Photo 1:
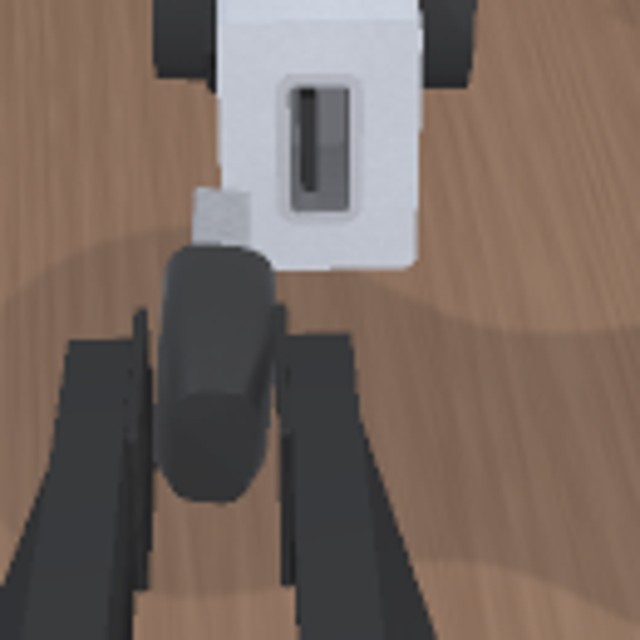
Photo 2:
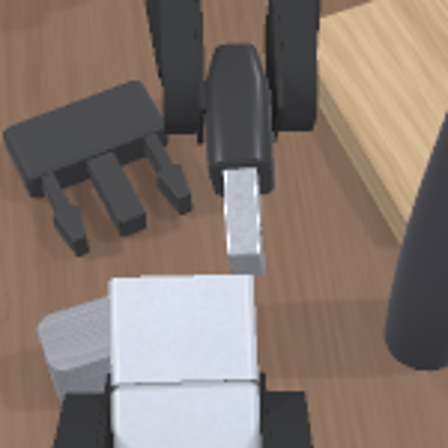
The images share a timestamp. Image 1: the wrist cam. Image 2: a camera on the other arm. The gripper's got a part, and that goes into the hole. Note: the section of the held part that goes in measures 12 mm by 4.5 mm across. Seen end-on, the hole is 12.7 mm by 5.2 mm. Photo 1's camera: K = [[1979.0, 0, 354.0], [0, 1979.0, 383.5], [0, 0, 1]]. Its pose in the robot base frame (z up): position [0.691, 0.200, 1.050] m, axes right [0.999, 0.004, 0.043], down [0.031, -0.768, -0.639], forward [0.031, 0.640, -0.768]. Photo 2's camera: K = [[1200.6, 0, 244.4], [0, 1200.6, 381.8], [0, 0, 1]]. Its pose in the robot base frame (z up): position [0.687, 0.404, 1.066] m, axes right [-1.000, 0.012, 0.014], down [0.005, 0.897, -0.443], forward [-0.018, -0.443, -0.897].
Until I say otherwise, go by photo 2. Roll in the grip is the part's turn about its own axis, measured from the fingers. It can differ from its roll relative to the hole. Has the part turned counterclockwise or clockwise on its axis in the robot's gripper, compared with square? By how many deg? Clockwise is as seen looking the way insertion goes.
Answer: Clockwise, 7°
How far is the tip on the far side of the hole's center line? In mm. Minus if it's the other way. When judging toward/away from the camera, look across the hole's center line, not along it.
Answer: 6.0
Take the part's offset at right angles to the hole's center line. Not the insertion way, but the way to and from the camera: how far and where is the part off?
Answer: 6.0 mm too far from the camera
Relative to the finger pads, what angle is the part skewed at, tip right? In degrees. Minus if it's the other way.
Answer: 0
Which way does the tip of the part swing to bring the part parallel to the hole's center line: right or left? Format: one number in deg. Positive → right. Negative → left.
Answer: 0
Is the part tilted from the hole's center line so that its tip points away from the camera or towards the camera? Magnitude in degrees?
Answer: Away, 4°
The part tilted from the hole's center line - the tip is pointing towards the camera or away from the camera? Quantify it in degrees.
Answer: Away, 4°
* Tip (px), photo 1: (216, 250)
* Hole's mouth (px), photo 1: (319, 150)
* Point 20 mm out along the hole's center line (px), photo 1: (327, 277)
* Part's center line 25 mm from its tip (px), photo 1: (213, 410)
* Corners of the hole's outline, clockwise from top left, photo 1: (288, 85), (350, 85), (349, 212), (290, 213)
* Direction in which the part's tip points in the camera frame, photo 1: [-0.05, -0.54, 0.84]
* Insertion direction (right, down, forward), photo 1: [-0.04, -0.60, 0.80]
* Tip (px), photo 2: (246, 266)
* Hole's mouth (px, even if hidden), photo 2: (181, 305)
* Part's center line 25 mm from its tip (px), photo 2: (238, 92)
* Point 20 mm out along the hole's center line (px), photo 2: (176, 161)
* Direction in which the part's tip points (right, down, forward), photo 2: [0.05, 0.99, -0.15]
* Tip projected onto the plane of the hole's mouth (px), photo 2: (248, 315)
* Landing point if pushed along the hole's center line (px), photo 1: (217, 207)
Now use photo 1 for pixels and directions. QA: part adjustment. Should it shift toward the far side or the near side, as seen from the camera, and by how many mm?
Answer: Near side, 5.7 mm
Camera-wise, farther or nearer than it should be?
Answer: Farther
